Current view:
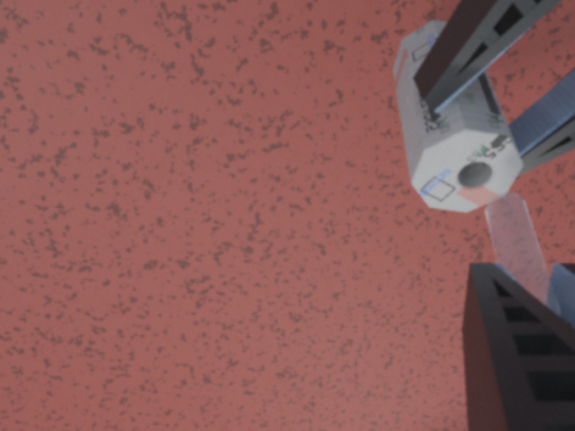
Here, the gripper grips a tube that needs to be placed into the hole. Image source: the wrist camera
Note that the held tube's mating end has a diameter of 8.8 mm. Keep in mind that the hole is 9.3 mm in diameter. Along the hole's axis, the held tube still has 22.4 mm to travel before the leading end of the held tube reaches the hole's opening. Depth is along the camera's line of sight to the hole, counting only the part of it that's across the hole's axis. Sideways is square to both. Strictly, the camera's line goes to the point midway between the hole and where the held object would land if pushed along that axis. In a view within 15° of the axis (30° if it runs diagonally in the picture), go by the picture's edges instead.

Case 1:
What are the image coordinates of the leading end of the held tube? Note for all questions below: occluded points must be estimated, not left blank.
(504, 205)

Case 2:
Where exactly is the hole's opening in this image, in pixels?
(475, 176)

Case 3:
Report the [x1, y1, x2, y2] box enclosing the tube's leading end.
[486, 192, 522, 218]

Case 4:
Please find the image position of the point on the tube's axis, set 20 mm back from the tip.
(523, 272)

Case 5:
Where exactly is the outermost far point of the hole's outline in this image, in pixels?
(478, 187)

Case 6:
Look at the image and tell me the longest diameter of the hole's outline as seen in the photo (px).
36 px

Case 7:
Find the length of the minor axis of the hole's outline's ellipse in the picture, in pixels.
25 px

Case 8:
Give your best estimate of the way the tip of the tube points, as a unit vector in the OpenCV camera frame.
[0.06, -0.74, 0.67]

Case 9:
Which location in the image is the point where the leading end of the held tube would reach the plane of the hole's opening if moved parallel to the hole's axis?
(484, 145)

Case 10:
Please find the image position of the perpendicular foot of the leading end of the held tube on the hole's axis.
(492, 236)

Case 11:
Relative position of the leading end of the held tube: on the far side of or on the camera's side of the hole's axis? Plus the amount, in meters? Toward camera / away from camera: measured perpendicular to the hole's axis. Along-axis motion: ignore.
camera's side, 0.009 m

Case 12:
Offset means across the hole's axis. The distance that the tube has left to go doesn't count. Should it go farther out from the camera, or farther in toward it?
Farther out from the camera, 9 mm.

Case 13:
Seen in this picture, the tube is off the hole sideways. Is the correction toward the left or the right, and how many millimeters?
Toward the left, 5 mm

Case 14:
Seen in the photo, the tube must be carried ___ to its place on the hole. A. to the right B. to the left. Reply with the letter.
B

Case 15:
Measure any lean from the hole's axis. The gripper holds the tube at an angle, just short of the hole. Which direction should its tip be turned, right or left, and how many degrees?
Left, 2 degrees

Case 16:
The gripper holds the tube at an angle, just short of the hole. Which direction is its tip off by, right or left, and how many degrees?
Right, 2 degrees

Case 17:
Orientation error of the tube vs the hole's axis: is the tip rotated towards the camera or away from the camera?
away
